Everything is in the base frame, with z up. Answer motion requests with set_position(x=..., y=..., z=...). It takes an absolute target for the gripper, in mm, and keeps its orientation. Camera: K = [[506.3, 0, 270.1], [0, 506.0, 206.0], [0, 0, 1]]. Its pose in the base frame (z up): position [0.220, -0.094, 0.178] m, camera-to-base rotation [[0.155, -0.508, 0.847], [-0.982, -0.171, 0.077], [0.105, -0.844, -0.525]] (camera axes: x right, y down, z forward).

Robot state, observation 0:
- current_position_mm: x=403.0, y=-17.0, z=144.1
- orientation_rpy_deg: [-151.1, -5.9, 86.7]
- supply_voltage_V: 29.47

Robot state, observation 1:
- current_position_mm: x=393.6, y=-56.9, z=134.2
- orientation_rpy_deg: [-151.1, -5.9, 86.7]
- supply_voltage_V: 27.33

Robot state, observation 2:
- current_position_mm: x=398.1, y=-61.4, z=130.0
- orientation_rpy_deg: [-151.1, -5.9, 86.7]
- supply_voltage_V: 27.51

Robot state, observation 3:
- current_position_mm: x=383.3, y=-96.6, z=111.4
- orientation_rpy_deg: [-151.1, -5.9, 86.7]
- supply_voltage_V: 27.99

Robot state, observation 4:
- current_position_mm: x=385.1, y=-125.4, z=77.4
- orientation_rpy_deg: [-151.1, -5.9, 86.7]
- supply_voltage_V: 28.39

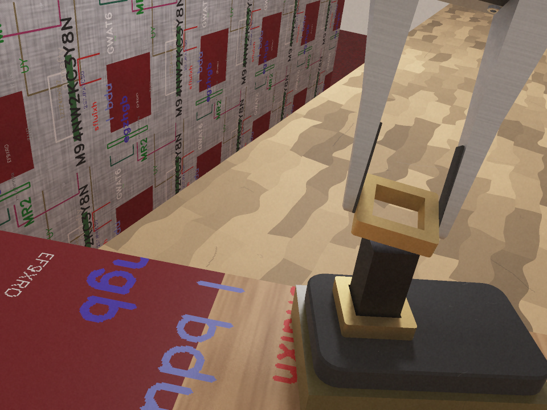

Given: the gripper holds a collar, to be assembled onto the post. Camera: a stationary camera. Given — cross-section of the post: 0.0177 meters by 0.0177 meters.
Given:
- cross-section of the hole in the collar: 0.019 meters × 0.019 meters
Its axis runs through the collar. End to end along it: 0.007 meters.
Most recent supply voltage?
28.39 V
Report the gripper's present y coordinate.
-125.4
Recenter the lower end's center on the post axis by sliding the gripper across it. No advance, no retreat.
set_position(x=385.8, y=-127.0, z=77.4)
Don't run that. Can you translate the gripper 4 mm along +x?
set_position(x=389.1, y=-125.4, z=77.4)
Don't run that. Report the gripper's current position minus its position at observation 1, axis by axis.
x=-8.5, y=-68.5, z=-56.8
